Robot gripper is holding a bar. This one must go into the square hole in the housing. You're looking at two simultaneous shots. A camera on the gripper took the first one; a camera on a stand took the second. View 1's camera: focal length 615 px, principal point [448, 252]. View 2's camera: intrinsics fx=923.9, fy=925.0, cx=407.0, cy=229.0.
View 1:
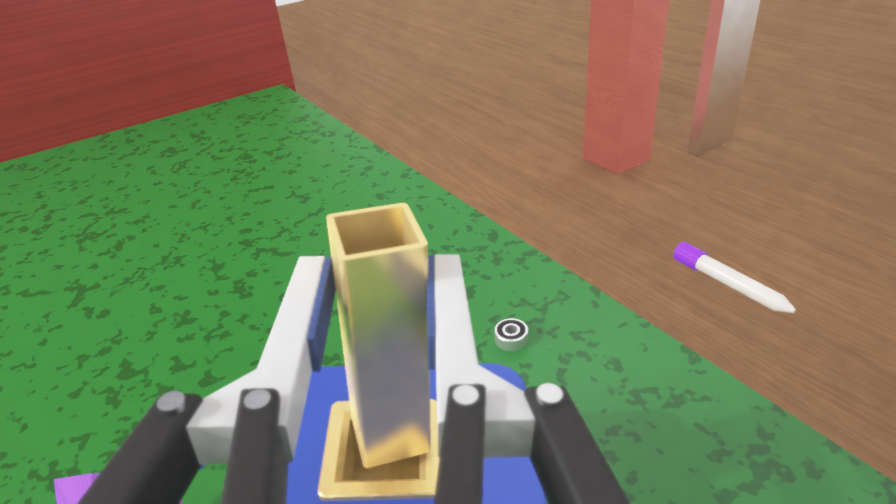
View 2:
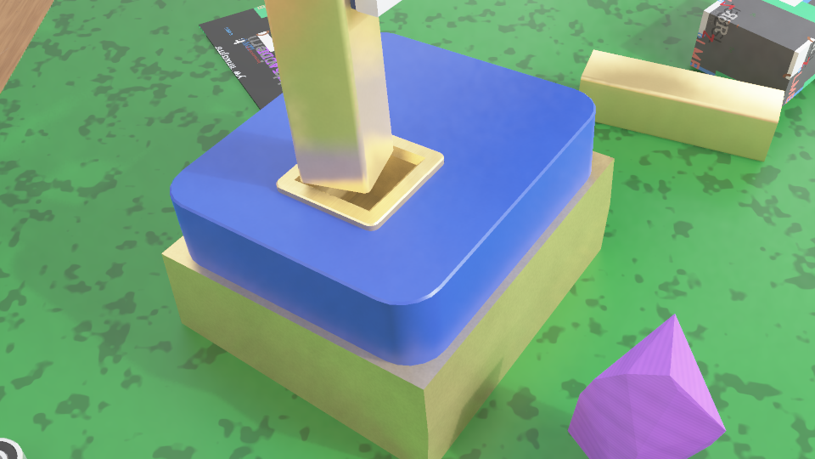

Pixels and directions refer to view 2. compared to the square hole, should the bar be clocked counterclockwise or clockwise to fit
clockwise
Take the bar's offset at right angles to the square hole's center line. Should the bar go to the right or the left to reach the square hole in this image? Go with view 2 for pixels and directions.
The right
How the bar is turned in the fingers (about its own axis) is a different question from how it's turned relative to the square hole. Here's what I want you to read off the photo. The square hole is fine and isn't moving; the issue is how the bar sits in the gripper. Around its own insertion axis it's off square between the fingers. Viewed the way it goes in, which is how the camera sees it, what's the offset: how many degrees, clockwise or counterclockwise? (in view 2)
16 degrees counterclockwise
